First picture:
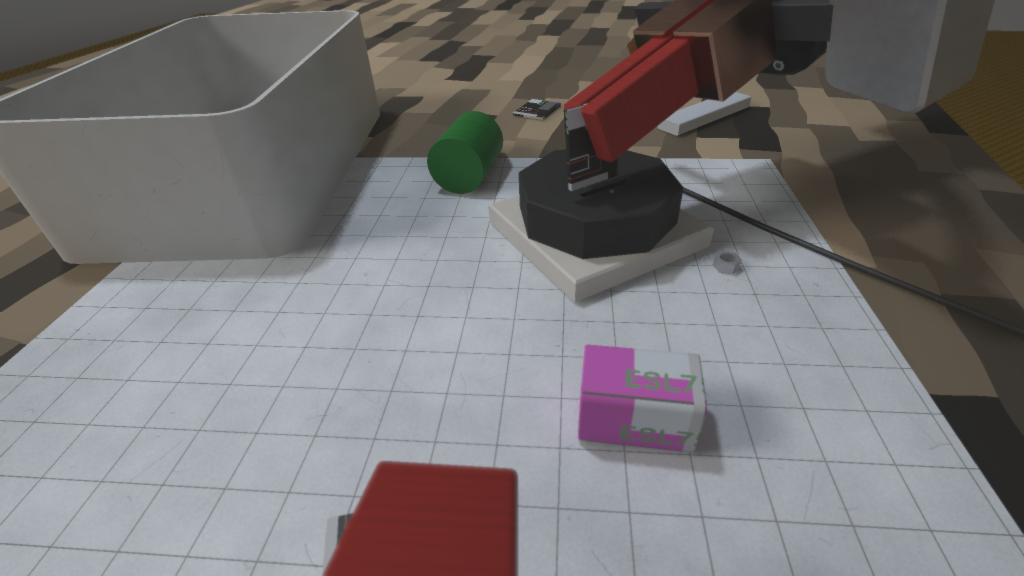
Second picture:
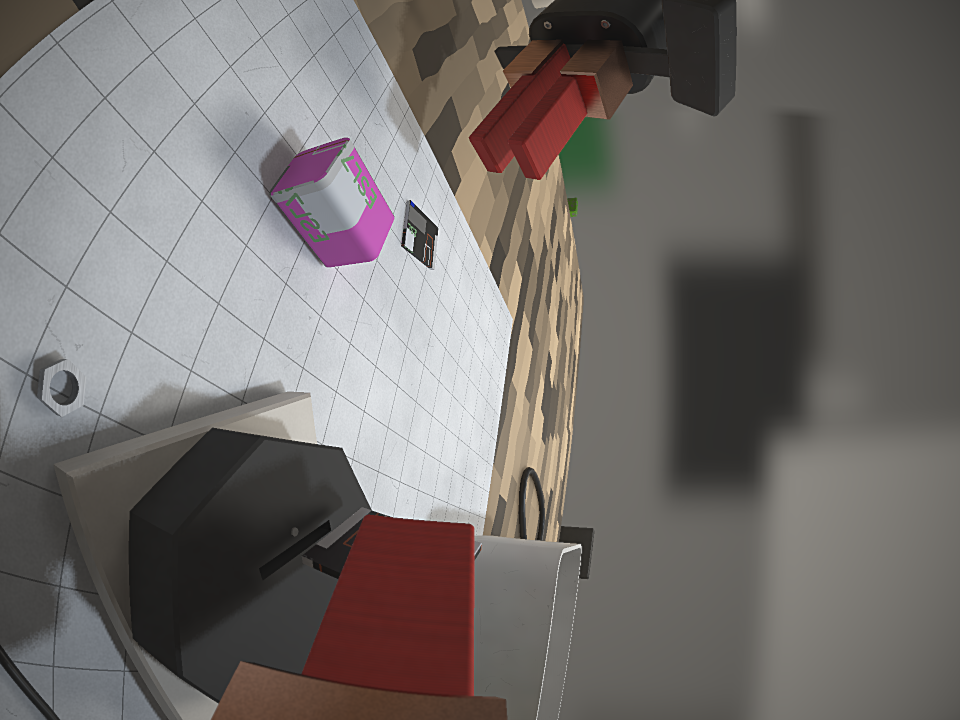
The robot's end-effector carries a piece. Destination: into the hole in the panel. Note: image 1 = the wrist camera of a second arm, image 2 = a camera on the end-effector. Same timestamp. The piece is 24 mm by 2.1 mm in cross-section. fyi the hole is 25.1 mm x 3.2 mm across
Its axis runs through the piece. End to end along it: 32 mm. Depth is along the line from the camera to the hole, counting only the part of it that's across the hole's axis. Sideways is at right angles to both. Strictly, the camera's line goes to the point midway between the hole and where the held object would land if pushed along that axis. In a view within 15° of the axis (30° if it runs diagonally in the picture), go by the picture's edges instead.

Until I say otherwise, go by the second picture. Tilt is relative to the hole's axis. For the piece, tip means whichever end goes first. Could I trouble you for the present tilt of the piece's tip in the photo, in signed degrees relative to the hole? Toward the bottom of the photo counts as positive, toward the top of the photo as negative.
-7°
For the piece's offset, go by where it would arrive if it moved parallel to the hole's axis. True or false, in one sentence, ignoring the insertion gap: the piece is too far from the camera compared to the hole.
True, it is too far from the camera.
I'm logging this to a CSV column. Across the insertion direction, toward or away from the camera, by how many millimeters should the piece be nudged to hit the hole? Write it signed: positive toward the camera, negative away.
5
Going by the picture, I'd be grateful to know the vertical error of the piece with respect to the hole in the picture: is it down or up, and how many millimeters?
Up, 6 mm
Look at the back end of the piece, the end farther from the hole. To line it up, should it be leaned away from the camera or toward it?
Toward it
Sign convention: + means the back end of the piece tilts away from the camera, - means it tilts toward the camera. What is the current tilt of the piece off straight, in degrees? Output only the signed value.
+5
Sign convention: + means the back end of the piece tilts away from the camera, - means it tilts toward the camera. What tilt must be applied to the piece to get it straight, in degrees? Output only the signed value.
-5
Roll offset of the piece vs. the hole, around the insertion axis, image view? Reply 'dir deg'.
ccw 2
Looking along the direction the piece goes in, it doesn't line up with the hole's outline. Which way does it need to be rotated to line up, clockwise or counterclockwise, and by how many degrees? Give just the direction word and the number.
clockwise 2
